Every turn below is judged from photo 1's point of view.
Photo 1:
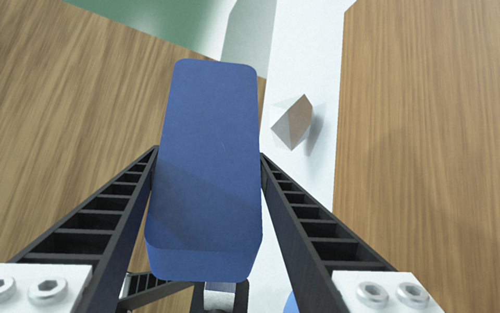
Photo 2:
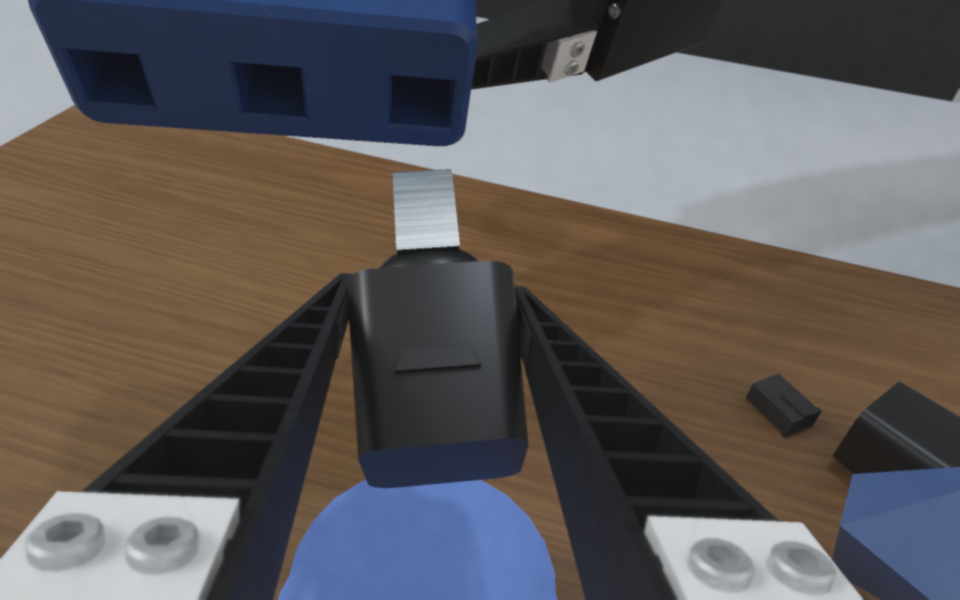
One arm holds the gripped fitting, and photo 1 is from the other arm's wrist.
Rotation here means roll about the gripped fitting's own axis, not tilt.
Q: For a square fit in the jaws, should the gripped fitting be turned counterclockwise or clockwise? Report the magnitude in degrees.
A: 5° counterclockwise
